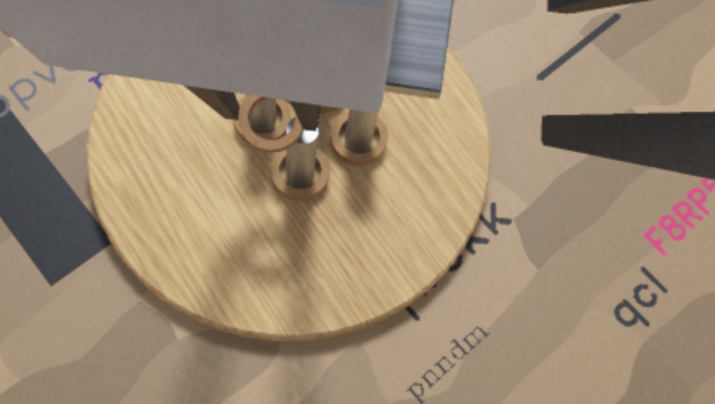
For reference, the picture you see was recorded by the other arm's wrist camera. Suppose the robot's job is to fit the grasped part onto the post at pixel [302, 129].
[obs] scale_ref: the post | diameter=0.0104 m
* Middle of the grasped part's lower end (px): (273, 120)
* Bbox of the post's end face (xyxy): [286, 115, 318, 143]
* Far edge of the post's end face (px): (302, 115)
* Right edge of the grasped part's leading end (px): (305, 120)
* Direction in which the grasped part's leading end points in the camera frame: [0.02, 0.24, 0.97]
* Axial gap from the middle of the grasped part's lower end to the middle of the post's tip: 2.6 mm
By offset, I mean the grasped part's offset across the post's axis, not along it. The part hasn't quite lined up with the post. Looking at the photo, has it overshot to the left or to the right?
It has overshot to the left.
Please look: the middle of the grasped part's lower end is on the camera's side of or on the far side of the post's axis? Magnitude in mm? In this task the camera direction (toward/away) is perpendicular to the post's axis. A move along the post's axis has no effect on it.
Far side, 1.7 mm
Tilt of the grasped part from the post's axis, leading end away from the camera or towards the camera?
Away
